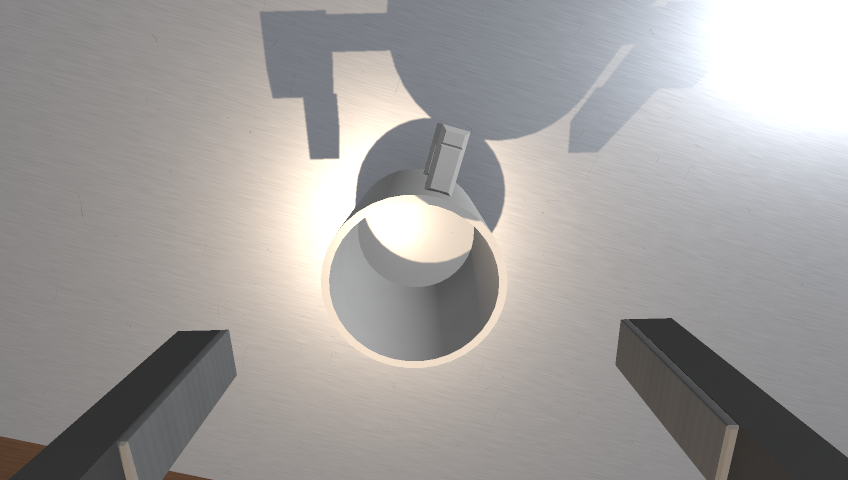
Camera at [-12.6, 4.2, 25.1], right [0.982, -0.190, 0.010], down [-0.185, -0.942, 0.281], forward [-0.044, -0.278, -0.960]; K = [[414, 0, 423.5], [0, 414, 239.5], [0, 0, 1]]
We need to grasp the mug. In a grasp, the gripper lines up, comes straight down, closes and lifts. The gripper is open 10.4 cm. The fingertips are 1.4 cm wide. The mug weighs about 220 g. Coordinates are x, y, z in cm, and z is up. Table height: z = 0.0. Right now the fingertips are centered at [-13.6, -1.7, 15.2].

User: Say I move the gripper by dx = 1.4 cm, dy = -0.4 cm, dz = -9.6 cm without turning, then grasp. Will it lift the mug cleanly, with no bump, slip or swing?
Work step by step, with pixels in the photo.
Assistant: Open fingertips: [347, 250] and [557, 244]
Their height above the table: 5.6 cm
Way in: a finger hits the mug at [329, 279].
Answer: No.

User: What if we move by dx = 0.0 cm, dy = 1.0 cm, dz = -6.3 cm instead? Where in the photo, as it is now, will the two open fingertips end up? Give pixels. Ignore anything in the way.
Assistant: [292, 247] and [545, 240]

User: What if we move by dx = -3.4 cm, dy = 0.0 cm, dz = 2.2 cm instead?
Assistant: [42, 432] and [508, 419]

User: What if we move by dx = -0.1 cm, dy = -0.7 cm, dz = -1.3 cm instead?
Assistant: [258, 350] and [597, 341]

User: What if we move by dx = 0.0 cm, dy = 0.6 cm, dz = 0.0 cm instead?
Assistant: [226, 332] and [615, 322]

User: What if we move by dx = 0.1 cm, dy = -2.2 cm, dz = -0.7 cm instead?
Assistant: [271, 401] and [614, 392]

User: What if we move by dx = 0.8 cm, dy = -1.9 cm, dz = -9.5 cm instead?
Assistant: [342, 280] and [548, 274]

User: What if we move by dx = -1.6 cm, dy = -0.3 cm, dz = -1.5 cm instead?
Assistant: [209, 342] and [544, 333]

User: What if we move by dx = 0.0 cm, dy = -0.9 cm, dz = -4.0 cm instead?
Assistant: [288, 313] and [569, 306]
